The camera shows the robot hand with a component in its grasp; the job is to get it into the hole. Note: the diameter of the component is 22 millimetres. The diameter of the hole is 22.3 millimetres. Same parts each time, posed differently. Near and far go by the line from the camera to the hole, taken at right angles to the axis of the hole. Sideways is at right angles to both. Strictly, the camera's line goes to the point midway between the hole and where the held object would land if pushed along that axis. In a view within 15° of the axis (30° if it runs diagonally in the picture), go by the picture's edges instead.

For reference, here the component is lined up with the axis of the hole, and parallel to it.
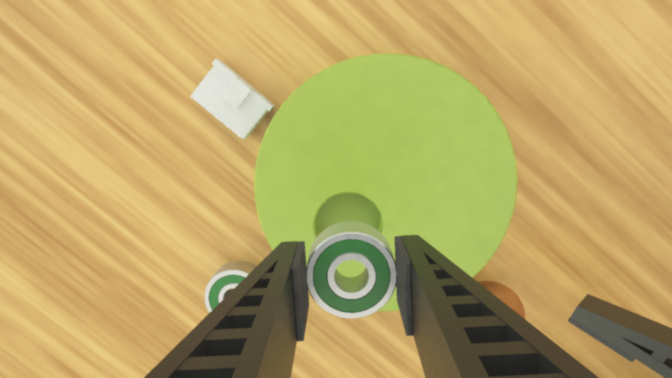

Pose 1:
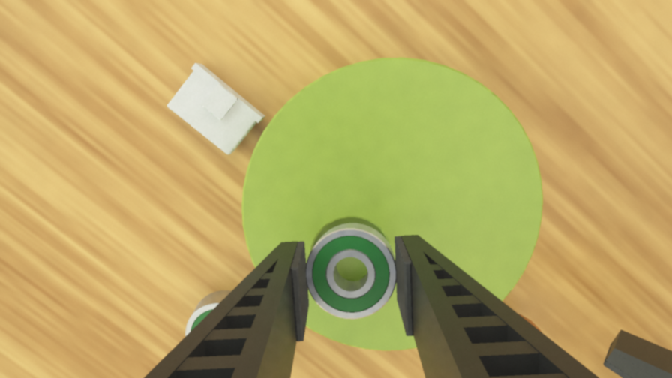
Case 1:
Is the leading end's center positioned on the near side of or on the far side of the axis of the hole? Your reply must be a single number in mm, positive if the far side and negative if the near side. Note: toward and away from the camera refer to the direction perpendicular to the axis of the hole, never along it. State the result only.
-2

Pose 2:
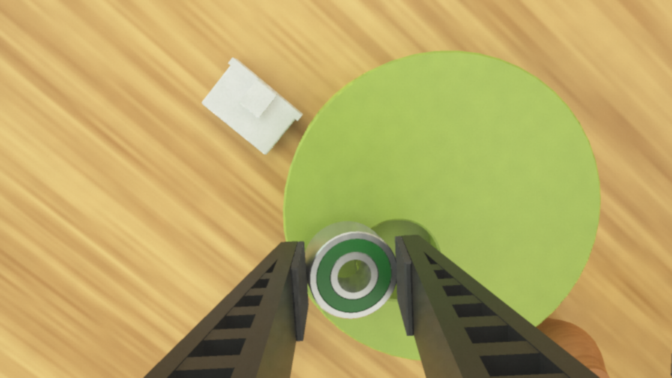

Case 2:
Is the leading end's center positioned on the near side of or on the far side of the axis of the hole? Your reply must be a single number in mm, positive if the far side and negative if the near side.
-5

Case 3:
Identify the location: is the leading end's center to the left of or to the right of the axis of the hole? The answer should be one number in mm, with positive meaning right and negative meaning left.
-13

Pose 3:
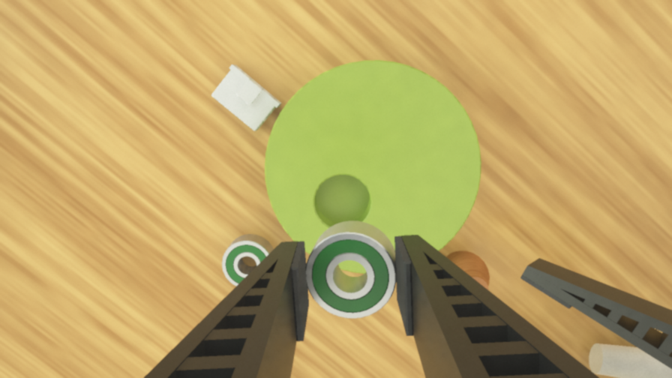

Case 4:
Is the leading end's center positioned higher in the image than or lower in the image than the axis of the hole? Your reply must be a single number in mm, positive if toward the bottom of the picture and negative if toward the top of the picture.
0

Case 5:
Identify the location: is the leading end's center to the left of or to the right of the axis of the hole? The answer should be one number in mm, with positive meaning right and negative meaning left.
3

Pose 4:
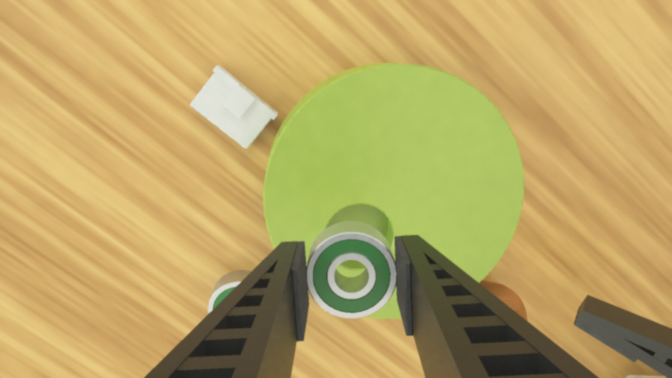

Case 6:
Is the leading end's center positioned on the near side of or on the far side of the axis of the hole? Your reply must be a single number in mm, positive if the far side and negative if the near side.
-7

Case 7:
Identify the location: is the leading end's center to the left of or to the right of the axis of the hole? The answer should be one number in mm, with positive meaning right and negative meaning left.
-5

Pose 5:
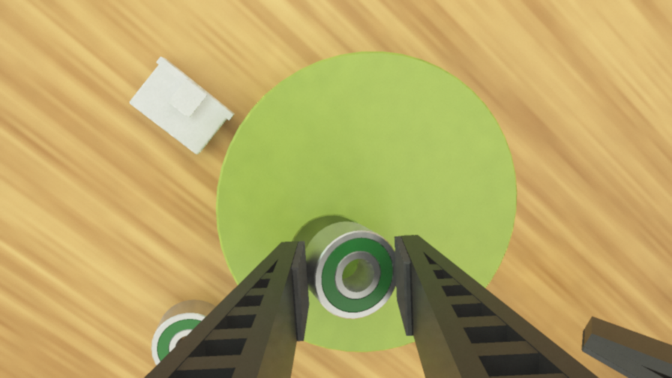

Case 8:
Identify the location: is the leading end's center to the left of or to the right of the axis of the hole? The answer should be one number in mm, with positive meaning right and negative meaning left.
2

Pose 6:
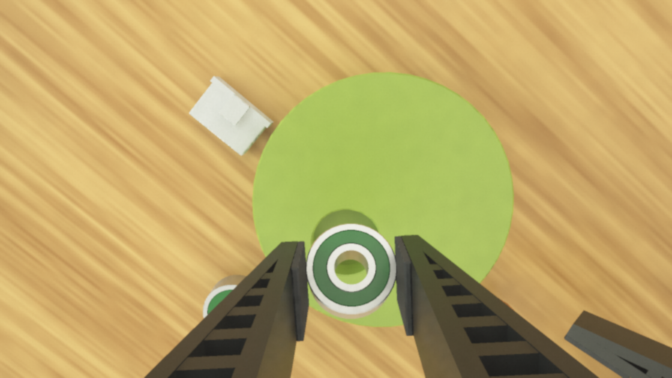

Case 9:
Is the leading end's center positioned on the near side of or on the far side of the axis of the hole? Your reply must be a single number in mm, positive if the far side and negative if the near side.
-2

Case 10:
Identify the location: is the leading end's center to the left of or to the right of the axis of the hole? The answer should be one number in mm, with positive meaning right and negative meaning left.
1

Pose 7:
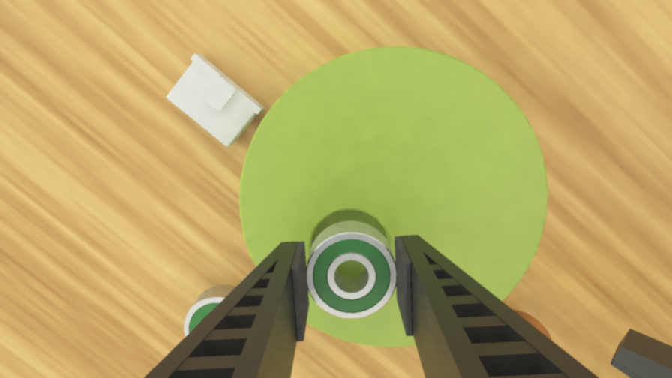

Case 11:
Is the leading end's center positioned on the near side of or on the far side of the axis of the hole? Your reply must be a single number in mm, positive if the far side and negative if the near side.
0
